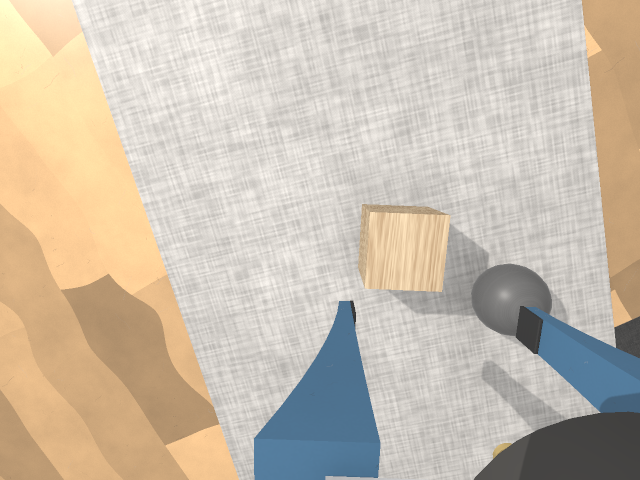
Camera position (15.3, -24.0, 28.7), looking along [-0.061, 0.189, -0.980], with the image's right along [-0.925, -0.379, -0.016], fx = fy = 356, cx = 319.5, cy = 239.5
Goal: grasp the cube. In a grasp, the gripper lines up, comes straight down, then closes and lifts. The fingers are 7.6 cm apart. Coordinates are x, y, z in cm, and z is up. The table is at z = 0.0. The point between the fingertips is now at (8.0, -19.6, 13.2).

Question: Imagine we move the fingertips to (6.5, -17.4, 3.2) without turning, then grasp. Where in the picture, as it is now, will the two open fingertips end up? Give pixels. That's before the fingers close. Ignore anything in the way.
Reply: (348, 294) and (450, 297)

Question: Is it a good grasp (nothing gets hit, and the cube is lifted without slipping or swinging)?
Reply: No

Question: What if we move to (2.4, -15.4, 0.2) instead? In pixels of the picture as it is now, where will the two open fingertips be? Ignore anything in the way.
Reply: (382, 320) and (471, 323)

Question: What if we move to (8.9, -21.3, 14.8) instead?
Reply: (351, 287) and (539, 293)

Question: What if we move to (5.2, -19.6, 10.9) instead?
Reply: (396, 317) and (540, 321)

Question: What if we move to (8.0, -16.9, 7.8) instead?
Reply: (329, 318) and (451, 322)
